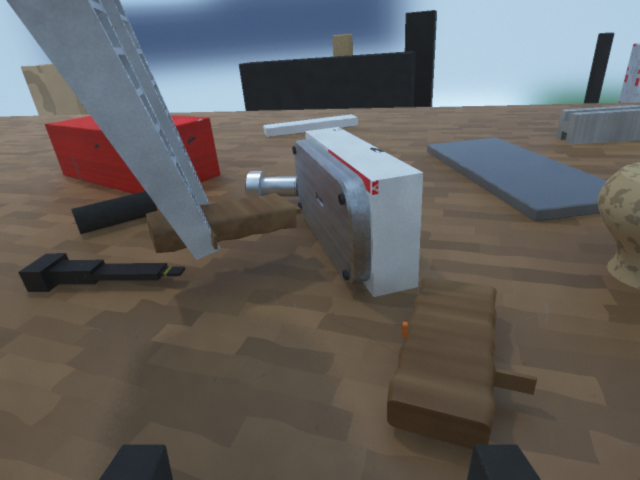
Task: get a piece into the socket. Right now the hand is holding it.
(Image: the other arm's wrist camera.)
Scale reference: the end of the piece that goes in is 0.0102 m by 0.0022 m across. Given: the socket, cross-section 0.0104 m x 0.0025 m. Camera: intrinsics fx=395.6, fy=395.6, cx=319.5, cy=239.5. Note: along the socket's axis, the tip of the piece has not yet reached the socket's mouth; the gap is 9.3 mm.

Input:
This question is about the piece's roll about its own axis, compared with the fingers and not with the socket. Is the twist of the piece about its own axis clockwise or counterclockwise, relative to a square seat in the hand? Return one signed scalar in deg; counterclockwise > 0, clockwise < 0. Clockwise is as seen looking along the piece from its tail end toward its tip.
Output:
+3

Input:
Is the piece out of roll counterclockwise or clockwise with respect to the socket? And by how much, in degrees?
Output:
counterclockwise, 2 deg

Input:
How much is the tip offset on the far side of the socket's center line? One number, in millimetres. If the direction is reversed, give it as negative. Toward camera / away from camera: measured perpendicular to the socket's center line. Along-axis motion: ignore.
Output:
+5.2

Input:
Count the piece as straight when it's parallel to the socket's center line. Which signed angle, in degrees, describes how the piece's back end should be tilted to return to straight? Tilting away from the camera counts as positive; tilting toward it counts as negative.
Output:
+13°

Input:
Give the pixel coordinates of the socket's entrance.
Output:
(319, 199)

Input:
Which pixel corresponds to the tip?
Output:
(296, 207)

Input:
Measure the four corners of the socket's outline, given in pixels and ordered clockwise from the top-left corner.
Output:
(315, 192), (322, 200), (322, 206), (316, 198)

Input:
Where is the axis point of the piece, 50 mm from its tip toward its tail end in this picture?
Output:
(173, 228)

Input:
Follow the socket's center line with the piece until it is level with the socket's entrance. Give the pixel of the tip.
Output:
(317, 204)

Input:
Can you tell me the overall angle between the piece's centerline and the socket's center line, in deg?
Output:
13 deg
